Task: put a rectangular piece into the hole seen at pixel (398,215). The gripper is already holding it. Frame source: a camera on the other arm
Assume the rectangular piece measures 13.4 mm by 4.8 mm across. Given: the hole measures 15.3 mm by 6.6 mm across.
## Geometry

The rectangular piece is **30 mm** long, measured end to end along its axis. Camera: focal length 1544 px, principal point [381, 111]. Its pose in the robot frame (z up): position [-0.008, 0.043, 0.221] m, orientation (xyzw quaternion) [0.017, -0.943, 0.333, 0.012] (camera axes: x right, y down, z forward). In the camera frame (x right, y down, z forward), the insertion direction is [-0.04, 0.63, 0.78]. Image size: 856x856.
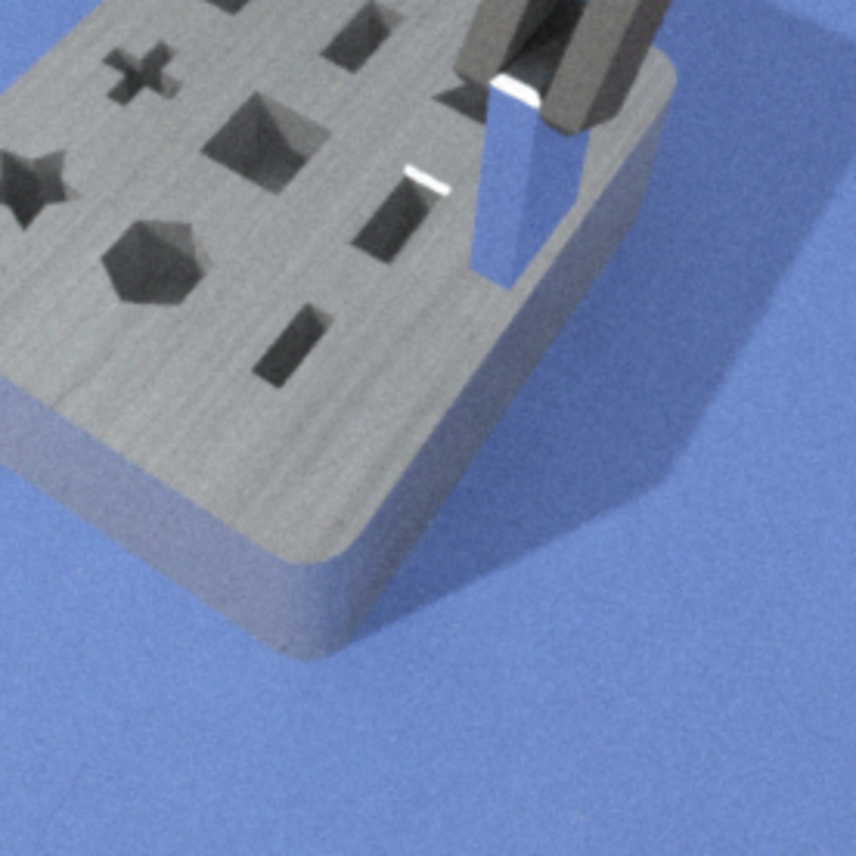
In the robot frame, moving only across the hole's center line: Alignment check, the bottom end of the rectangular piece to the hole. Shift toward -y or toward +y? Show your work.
Move to the right ≈ -15.3 mm, along [-0.99, 0.10, 0.00]
Move away from the viewer ≈ 39.4 mm, along [-0.10, -0.99, 0.00]
y: -15.3 × 0.1 + 39.4 × -0.99 = -40.5 mm
Final answer: -y
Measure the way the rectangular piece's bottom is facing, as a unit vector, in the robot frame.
[-0.01, 0.01, -1.00]
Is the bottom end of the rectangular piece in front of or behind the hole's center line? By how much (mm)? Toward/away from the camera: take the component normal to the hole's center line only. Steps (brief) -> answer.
Bottom at [522, 238], hole at [398, 215]
Gap along the axis ≈ 54.7 mm
Pushed straight in, it lands at [478, 474]
Its miss has a component of 246.1 px toward the viewer
Scale that way ≈ 6.25 px/mm
Offset = 246.1 / 6.25 = 39.4 mm
Final answer: In front, 39.4 mm
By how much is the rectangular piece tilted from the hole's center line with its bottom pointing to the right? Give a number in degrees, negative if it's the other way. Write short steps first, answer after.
Bottom at [522, 238]
30 mm back along its center line: [554, 43]
If it were straight, that would be at [559, 45]
The difference has a component of 4.6 px to the left
At about 11.44 px/mm, that's 4.6 / 11.44 = 0.4 mm
Its top leans asin(0.4 / 30) = 1° that way, so its bottom points to the right
Final answer: 1
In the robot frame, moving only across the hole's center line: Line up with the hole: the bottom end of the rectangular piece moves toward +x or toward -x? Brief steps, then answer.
Move to the right ≈ -15.3 mm, along [-0.99, 0.10, 0.00]
Move away from the viewer ≈ 39.4 mm, along [-0.10, -0.99, 0.00]
x: -15.3 × -0.99 + 39.4 × -0.1 = 11.2 mm
Final answer: +x
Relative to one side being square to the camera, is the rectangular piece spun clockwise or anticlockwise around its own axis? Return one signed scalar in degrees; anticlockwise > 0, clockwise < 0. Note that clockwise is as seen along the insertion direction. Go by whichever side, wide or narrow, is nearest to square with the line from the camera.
-23
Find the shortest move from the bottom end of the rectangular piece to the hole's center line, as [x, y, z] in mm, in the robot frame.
[11.2, -40.7, 0.0]
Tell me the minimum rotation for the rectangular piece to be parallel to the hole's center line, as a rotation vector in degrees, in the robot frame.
[0, -1, 0]
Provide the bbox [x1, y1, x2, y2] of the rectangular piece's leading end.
[477, 191, 566, 286]
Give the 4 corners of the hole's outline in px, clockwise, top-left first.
[407, 170], [444, 191], [388, 262], [350, 240]
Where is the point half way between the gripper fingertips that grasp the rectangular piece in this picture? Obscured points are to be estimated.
[533, 101]
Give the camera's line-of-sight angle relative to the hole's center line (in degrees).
35 degrees
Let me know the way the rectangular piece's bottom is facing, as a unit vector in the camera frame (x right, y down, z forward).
[-0.02, 0.63, 0.77]
